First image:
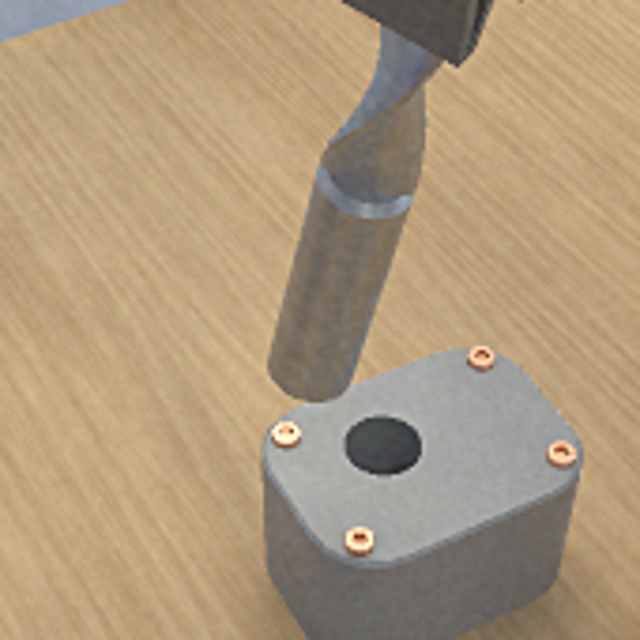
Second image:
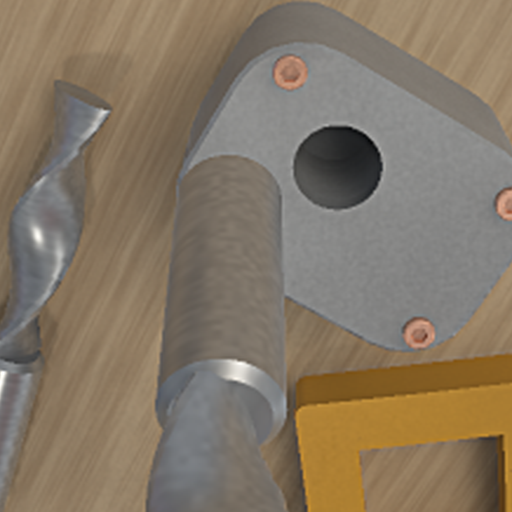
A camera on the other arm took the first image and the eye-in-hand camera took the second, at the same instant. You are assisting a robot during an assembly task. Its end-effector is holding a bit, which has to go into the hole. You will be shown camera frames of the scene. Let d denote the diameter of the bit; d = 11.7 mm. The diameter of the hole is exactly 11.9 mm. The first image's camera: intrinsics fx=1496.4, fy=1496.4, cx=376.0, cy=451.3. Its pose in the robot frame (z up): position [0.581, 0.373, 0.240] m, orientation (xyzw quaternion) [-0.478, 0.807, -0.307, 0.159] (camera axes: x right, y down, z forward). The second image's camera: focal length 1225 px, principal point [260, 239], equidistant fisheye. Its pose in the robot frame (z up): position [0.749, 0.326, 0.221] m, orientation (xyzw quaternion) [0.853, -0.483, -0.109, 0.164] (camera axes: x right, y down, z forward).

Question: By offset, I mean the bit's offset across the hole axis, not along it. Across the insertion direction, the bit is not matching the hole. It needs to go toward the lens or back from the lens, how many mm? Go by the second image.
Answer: Back from the lens, 5 mm.
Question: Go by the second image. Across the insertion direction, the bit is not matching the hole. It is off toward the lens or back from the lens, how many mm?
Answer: Toward the lens, 5 mm.
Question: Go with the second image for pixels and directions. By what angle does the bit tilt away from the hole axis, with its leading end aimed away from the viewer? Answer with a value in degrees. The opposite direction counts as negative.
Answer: -11
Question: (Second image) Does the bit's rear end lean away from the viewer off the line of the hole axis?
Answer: yes
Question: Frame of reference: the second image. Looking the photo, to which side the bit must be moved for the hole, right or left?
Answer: Right
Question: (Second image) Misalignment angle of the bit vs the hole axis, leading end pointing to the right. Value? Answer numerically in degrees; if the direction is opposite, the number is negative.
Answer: -2
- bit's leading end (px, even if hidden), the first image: [308, 373]
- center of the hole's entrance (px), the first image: [383, 445]
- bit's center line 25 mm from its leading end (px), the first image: [346, 246]
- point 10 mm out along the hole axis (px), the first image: [385, 401]
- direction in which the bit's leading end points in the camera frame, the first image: [-0.22, 0.57, 0.79]
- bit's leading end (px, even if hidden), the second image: [229, 194]
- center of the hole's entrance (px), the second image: [337, 168]
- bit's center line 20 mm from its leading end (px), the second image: [225, 301]
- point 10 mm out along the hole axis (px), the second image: [340, 194]
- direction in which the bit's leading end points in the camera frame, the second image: [0.00, -0.56, 0.83]
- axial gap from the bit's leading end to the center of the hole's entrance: 25 mm
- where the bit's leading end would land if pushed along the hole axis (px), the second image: [239, 128]
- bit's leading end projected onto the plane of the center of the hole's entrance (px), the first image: [308, 488]
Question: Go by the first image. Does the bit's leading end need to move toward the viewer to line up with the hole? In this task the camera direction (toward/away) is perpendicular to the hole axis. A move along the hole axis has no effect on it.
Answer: no
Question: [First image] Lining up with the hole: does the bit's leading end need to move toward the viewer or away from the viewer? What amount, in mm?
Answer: away, 9 mm
